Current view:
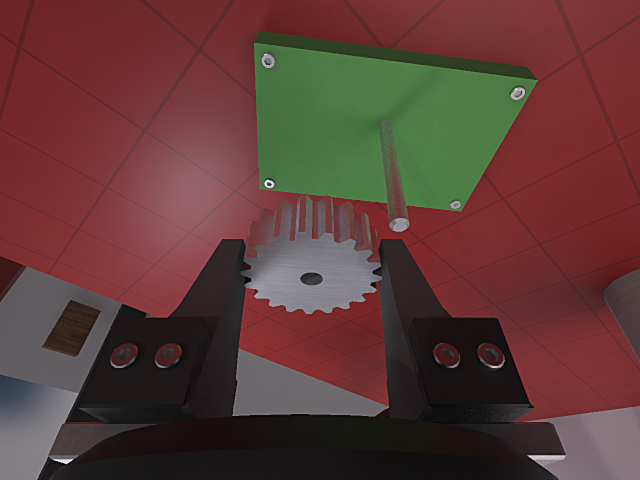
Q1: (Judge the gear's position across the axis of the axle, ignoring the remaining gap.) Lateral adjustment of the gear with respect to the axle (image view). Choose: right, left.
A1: Right
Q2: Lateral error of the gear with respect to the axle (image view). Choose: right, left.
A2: Left
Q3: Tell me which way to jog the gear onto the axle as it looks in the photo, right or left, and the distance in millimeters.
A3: Right, 27.9 millimeters
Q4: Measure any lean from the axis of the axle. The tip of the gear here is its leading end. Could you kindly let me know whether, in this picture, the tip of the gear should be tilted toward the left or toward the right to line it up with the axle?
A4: The tip should be tilted toward the right.
